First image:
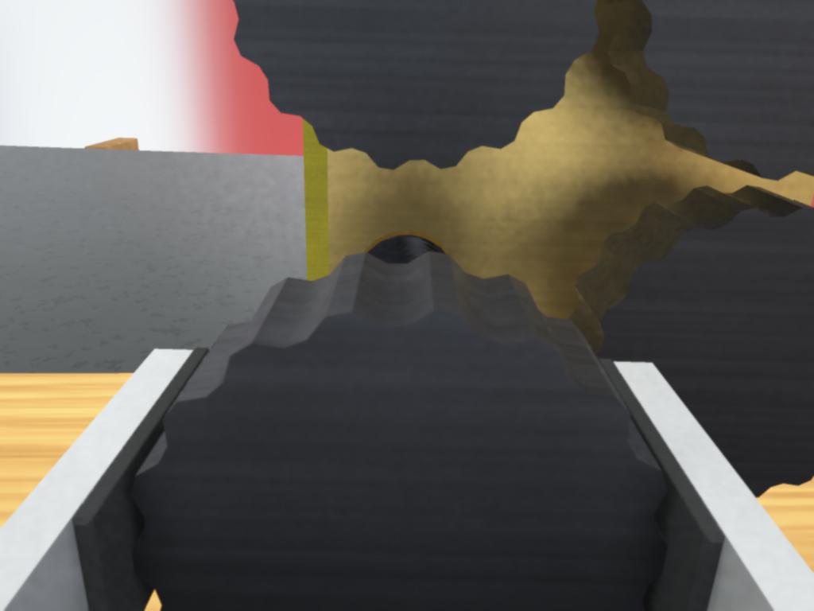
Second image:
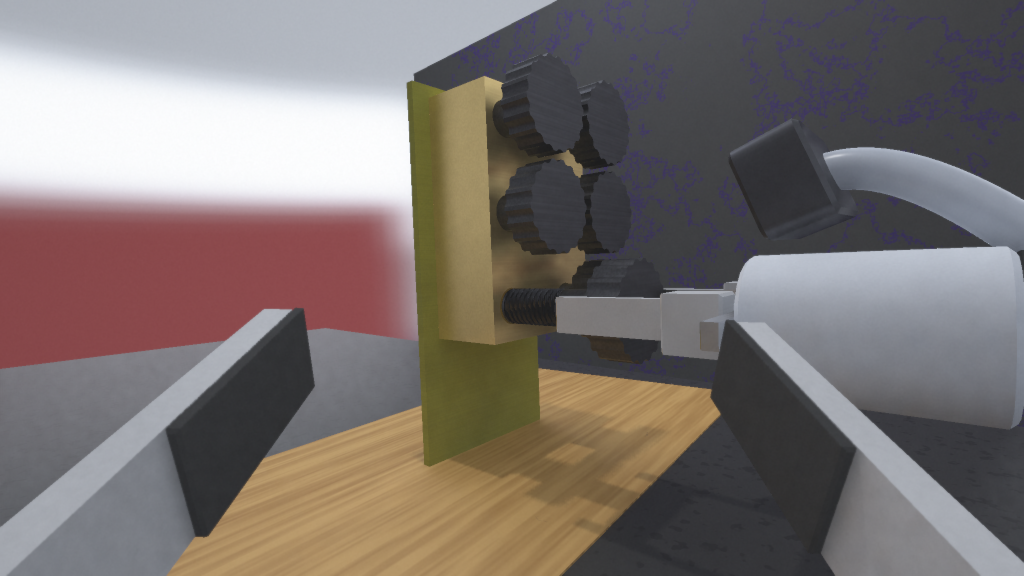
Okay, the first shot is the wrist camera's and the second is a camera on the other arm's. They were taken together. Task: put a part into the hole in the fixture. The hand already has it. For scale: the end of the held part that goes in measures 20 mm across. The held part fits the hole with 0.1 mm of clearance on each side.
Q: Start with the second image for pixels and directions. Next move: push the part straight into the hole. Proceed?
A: Yes. It's lined up and straight, so push it straight in.
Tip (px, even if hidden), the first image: (406, 281)
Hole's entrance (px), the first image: (406, 281)
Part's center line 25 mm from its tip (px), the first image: (405, 330)
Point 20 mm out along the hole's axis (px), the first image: (405, 318)
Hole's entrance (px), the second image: (512, 305)
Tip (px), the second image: (512, 305)
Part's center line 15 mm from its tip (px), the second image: (533, 306)
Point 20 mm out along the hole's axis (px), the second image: (540, 306)
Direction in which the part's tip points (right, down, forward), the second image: [-0.76, 0.00, 0.65]
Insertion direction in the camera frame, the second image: [-0.76, 0.00, 0.66]
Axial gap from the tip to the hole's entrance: 0.2 mm
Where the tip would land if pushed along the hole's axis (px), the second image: (512, 305)
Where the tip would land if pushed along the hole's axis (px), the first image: (406, 281)
